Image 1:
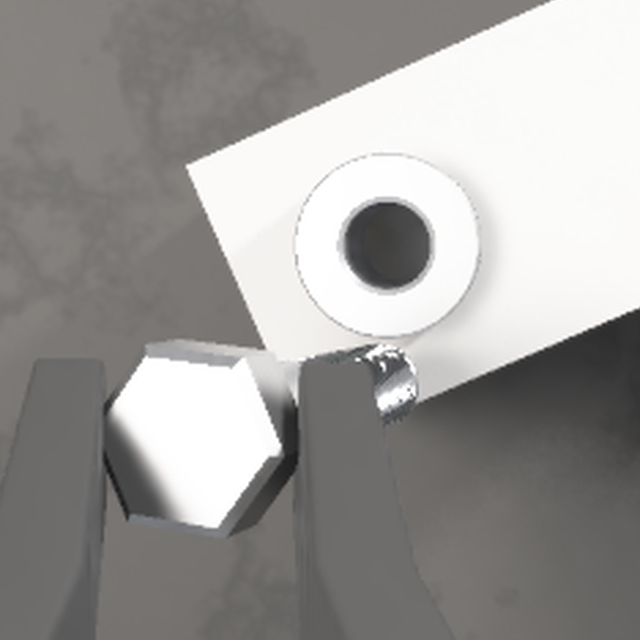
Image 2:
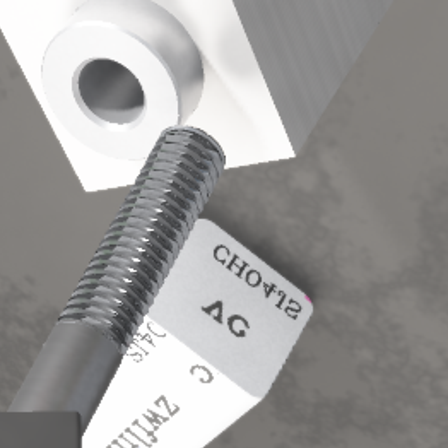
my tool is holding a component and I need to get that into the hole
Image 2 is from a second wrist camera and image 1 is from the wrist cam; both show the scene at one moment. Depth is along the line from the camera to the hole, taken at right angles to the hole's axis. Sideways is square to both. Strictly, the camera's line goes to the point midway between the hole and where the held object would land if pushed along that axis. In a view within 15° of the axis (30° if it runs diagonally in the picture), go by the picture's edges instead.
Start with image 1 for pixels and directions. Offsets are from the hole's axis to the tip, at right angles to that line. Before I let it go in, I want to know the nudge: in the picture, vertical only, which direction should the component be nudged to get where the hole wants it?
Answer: Up
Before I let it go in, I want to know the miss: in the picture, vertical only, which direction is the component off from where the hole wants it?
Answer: Down
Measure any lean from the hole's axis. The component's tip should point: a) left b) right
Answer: a
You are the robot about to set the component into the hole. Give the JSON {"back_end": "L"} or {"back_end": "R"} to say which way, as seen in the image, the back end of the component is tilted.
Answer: {"back_end": "L"}
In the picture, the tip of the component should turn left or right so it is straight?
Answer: left
